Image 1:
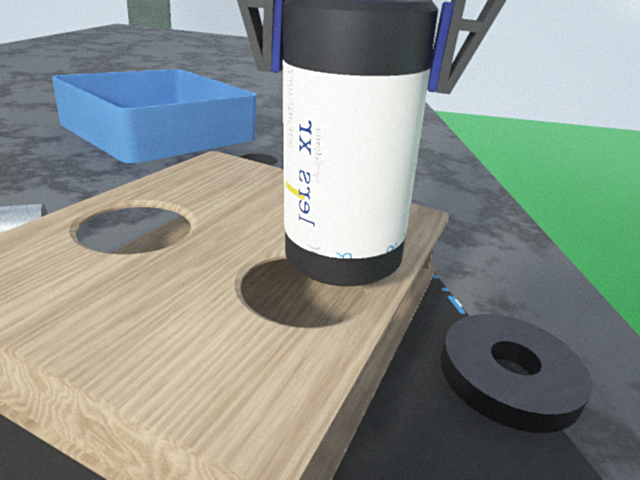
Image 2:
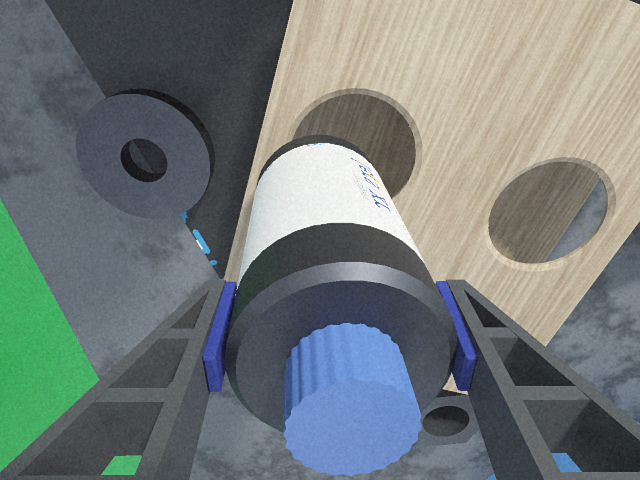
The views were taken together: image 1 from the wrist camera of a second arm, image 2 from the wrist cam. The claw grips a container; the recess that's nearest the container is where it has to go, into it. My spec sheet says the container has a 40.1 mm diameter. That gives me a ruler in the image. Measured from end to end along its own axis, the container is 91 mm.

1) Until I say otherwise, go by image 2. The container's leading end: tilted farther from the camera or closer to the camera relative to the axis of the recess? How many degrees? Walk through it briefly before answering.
If it were straight, the container would be seen about 24° from end-on
It's seen about 22° from end-on
Its rear end leans 24 - 22 = 2° closer to the camera, so its leading end points farther from the camera
Answer: 2° farther
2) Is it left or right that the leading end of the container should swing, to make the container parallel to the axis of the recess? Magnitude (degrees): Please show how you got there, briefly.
Leading end at [318, 193]
50 mm back along its center line: [330, 276]
If it were straight, that would be at [317, 284]
The difference has a component of 13.5 px right
At about 4.38 px/mm, that's 13.5 / 4.38 = 3.1 mm
Its rear end leans asin(3.1 / 50) = 4° that way, so its leading end points left
Answer: 4° right
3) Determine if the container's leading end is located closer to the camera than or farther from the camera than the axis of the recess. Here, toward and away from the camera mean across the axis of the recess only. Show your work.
Image 2: leading end at [318, 193], recess at [353, 159]
Image 1: leading end at [343, 255], recess at [303, 283]
Let g be the gap along the axis, d the offset away from image 2's camera, and s the offset to the right in image 2
s ≈ -12.5 mm
In image 2 it looks 8.5 mm out along the axis: 0.35 g + 0.93 d + 0.11 s = 8.5
In image 1 it looks 11.0 mm out along the axis: 0.83 g + 0.56 d + 0.01 s = 11.0
Solving: g = 8.4 mm, d = 7.5 mm
Answer: Farther
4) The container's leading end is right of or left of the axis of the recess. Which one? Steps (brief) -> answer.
Leading end at [318, 193], recess at [353, 159]
Gap along the axis ≈ 8.4 mm
Pushed straight in, it lands at [318, 183]
Its miss has a component of 36.7 px left
Scale that way ≈ 2.95 px/mm
Offset = 36.7 / 2.95 = 12.4 mm
Answer: Left
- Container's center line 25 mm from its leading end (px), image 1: [347, 189]
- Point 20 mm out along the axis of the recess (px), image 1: [308, 232]
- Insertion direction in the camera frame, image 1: [-0.09, 0.87, 0.48]
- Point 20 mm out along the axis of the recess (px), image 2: [357, 183]
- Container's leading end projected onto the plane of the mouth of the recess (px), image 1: [340, 275]
